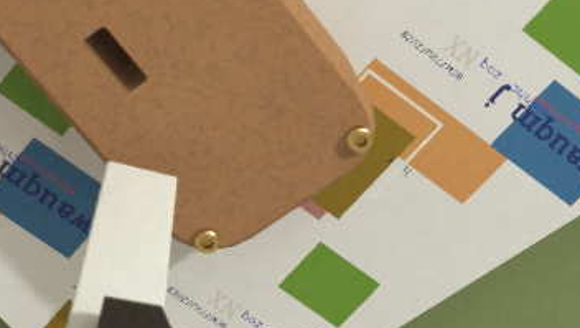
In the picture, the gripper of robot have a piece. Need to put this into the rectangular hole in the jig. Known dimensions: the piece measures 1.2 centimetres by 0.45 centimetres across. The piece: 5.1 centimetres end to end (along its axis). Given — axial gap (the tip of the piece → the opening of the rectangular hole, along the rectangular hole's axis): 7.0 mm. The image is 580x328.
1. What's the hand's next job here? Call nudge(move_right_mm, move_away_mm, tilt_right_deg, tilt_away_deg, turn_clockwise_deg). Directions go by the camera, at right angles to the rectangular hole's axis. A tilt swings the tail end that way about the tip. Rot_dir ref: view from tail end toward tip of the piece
nudge(-4.5, -18.3, 5, 1, 40)
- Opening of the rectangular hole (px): x=115, y=60
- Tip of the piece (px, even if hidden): x=139, y=179
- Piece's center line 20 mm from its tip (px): x=128, y=246
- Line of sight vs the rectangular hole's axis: 24°
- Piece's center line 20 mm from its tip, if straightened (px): x=140, y=249
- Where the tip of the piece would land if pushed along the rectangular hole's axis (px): x=139, y=158
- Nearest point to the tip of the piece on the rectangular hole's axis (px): x=114, y=78
